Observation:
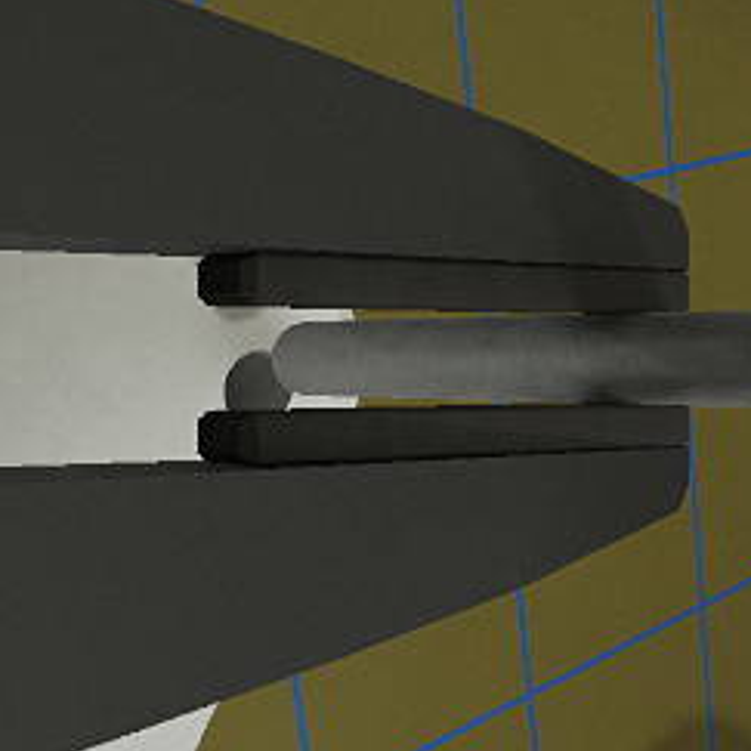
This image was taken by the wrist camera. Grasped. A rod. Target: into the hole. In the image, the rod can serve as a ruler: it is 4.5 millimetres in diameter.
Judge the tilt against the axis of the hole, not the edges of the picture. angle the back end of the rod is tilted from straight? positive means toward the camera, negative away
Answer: +13°
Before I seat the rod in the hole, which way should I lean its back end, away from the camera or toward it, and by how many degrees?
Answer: Away from the camera, by 13 degrees.
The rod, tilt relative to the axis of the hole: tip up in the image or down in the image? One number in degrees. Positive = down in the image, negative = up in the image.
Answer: +6
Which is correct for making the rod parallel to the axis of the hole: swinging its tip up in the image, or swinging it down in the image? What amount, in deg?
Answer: up, 6°
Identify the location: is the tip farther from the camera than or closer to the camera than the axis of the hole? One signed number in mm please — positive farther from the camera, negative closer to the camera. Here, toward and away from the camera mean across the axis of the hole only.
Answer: -0.6
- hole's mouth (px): [259, 387]
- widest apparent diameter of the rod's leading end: 75 px
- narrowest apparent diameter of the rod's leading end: 74 px
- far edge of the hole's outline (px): [292, 394]
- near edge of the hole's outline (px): [225, 380]
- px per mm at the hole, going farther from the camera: 14.5
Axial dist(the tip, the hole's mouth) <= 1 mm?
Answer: no
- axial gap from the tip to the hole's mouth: 4.3 mm
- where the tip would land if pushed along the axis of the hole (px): [262, 348]
